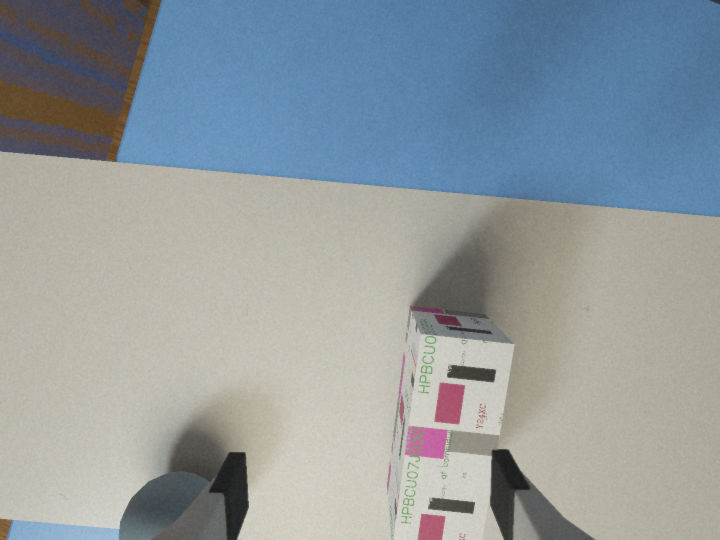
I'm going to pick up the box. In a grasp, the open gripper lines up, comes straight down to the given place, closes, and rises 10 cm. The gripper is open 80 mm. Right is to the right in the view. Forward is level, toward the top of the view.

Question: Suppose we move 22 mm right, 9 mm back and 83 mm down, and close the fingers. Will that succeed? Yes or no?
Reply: Yes

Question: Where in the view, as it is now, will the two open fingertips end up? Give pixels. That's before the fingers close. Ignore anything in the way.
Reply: (331, 401) and (492, 399)
